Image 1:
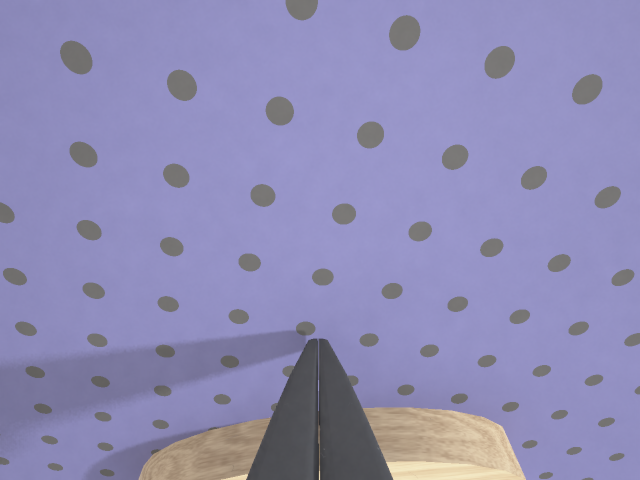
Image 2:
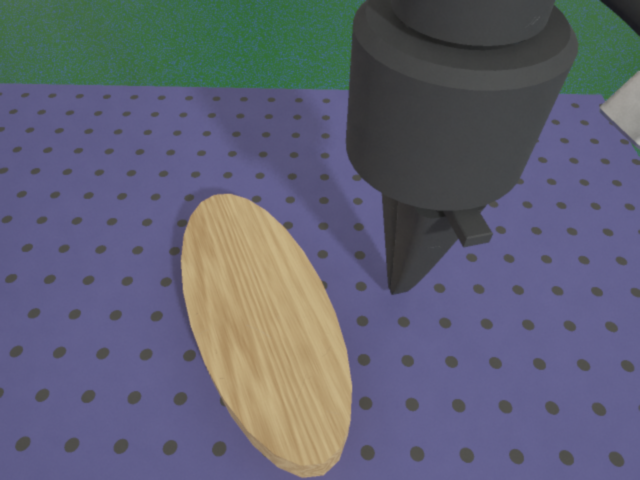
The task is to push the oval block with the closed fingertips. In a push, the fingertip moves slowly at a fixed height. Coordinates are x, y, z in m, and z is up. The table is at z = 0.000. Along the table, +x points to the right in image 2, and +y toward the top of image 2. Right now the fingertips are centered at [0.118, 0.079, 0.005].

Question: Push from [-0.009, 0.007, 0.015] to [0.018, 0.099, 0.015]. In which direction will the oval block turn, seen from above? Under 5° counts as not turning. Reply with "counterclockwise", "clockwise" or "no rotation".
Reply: clockwise
